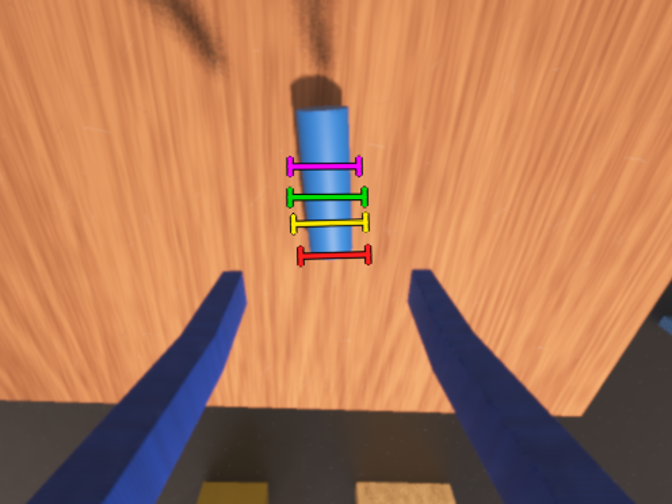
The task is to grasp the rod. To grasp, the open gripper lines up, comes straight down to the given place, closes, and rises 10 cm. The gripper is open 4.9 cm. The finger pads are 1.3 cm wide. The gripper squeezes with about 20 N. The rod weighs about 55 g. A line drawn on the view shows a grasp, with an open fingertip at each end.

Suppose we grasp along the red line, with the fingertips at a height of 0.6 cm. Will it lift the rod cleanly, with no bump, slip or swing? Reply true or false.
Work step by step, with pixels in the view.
Open fingertips: (300, 256) and (368, 254)
Way in: clear.
Between the pads: nothing. They close 0.6 cm to the side of it.
Answer: false
